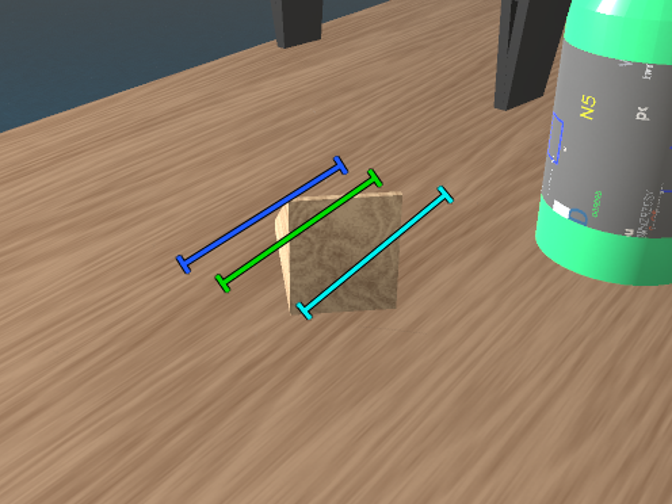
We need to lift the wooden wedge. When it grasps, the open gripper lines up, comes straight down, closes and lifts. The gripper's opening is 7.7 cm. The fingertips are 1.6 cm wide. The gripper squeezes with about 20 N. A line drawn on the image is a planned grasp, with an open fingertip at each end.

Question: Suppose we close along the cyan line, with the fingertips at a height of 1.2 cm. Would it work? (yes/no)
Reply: no
